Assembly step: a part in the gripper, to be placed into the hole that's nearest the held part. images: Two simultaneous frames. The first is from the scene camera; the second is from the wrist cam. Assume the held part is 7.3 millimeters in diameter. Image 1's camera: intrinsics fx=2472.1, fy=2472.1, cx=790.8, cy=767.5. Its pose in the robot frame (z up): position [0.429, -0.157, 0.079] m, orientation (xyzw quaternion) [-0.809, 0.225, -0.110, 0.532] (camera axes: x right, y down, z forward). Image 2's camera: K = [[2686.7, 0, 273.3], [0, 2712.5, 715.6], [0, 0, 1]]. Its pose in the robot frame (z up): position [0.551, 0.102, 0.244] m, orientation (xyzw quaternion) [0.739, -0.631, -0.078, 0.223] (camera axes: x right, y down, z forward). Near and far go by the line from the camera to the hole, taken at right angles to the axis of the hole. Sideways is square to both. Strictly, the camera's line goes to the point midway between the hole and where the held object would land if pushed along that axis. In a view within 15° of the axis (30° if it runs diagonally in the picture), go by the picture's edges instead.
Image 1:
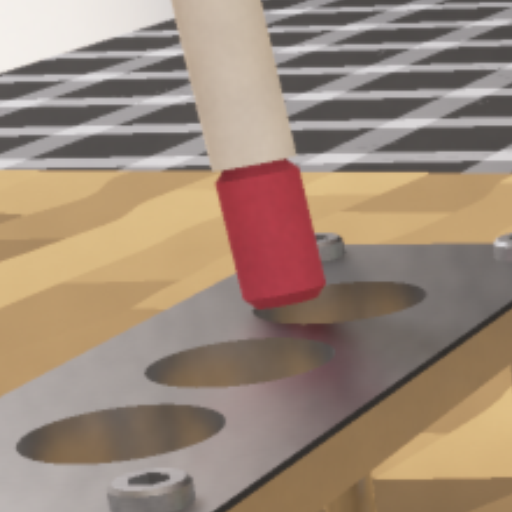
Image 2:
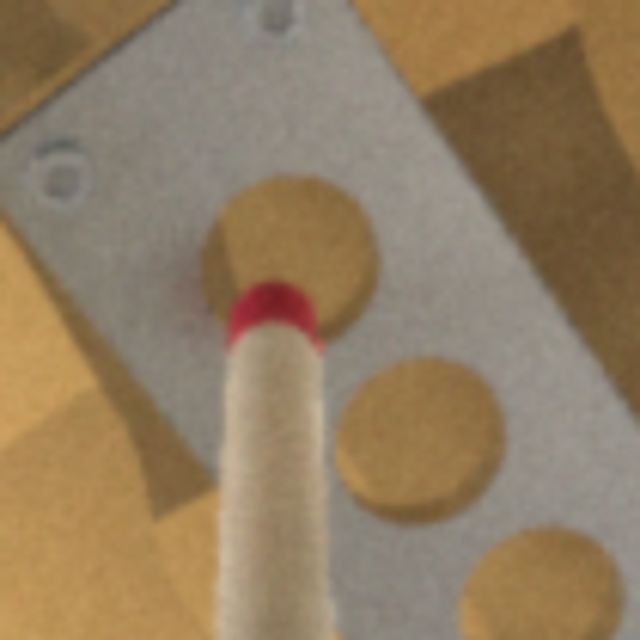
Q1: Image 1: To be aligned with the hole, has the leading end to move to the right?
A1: Yes
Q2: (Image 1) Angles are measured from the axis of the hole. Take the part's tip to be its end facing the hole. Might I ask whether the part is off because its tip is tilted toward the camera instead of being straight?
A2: Yes
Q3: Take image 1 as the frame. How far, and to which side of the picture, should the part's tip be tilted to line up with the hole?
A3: 5° to the left
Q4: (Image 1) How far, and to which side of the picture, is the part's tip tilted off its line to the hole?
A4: 5° to the right
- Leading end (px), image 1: (287, 302)
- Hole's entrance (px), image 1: (340, 302)
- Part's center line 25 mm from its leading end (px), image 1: (218, 9)
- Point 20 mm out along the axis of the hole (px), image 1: (308, 70)
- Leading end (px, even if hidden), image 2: (273, 319)
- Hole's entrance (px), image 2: (290, 265)
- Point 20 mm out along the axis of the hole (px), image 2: (335, 339)
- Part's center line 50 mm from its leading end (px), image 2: (273, 554)
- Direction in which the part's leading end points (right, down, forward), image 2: [0.00, -0.44, 0.90]
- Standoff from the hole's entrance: 0.6 mm
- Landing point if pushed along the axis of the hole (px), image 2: (272, 317)
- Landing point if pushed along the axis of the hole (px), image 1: (288, 309)
